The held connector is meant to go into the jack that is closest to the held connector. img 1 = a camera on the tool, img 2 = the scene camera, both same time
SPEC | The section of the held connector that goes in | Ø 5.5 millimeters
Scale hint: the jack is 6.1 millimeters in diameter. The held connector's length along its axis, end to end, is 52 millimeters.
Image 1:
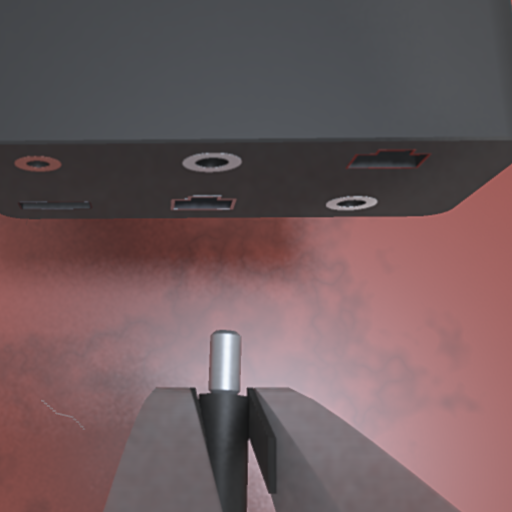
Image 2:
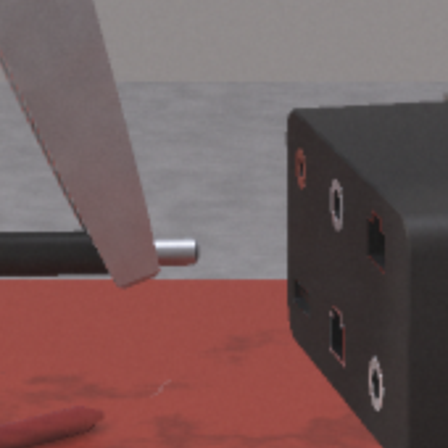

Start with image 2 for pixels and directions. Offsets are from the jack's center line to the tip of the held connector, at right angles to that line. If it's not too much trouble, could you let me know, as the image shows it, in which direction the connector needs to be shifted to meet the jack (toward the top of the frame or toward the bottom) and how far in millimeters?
Toward the top of the frame, 7.5 mm

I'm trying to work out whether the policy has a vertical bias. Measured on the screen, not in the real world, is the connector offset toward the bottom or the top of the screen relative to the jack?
Bottom

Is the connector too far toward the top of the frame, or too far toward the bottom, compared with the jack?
Too far toward the bottom

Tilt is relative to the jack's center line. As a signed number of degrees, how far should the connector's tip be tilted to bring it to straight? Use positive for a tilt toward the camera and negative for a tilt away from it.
-3°

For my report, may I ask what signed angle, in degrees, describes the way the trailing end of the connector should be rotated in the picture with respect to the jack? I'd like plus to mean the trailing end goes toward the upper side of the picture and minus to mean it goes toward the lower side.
-3°

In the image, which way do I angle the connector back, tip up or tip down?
Tip up
